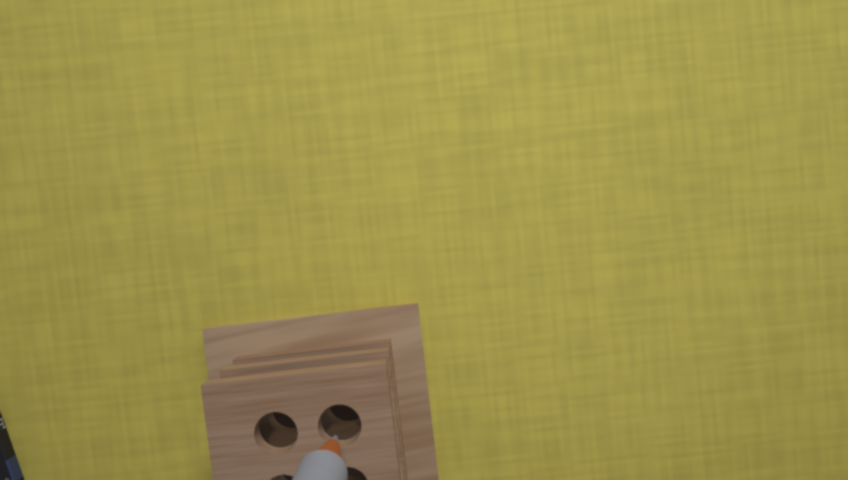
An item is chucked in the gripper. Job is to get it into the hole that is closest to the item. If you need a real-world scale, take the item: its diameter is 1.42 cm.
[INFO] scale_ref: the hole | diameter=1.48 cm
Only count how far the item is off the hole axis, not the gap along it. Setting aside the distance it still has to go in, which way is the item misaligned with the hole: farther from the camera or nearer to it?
Farther

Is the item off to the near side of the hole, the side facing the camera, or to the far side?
far
